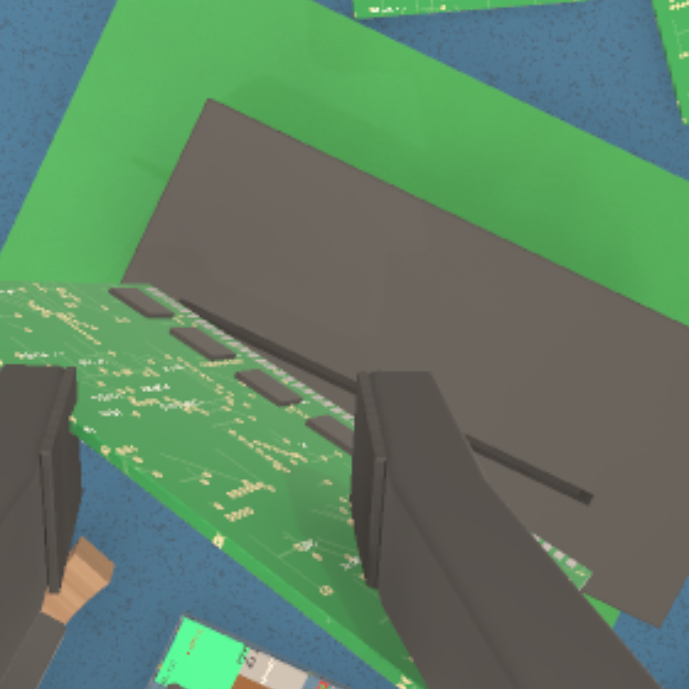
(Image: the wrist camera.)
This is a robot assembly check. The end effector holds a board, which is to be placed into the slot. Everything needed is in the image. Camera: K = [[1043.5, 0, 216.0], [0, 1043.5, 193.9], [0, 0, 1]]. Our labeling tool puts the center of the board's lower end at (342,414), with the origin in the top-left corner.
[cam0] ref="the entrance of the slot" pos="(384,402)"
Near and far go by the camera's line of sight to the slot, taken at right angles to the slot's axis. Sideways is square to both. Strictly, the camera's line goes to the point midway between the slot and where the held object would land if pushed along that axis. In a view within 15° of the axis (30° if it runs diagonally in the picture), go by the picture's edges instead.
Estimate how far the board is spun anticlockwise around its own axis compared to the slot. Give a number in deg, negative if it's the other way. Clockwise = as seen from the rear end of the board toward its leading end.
-1
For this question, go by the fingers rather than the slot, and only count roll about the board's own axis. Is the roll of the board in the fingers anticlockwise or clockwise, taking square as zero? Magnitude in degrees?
28° clockwise
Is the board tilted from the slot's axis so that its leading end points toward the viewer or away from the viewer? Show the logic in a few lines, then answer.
Leading end at (342,414)
50 mm back along its center line: (188,451)
If it were straight, that would be at (384,531)
The difference has a component of 132.2 px toward the viewer
At about 7.97 px/mm, that's 132.2 / 7.97 = 16.6 mm
Its rear end leans asin(16.6 / 50) = 19° that way, so its leading end points away from the viewer
Answer: away
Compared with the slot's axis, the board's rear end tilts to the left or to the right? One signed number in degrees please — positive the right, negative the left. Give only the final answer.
-22
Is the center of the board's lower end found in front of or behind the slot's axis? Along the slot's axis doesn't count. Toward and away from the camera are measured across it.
in front
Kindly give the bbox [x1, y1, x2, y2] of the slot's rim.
[181, 300, 587, 503]
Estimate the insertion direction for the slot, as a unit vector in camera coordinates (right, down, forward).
[0.02, -0.07, 1.00]
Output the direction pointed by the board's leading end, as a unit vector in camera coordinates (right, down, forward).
[0.49, 0.09, 0.86]
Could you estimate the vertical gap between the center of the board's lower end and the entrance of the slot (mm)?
28.9
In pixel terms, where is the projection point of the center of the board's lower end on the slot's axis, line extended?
(409,448)
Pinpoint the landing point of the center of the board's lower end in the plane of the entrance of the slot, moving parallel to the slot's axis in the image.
(328,373)
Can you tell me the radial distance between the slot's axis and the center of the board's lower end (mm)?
12.5
